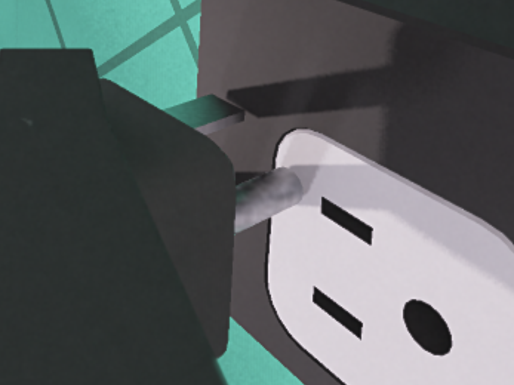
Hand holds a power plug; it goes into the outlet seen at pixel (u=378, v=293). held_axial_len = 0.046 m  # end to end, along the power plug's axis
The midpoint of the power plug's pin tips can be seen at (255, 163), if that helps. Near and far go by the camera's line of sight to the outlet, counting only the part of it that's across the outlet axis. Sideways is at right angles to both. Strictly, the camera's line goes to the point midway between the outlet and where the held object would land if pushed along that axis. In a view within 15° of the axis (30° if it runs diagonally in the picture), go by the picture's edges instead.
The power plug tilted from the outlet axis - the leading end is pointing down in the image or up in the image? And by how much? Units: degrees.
Up, 2 degrees

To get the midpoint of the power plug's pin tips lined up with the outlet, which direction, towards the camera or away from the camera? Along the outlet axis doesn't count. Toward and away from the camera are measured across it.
Towards

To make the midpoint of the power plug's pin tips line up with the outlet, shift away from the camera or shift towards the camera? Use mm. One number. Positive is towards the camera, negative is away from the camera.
+8

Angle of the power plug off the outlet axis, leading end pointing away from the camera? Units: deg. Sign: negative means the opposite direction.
+2

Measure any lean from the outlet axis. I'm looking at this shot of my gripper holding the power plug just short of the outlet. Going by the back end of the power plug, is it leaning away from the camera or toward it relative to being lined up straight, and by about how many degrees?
Toward the camera, 2°
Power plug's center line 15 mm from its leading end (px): (173, 198)
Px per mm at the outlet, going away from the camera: 6.1
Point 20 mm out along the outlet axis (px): (254, 362)
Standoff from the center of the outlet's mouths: 1 mm
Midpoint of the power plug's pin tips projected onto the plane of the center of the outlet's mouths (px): (257, 162)
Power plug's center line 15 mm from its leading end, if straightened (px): (169, 195)
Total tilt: 3 degrees
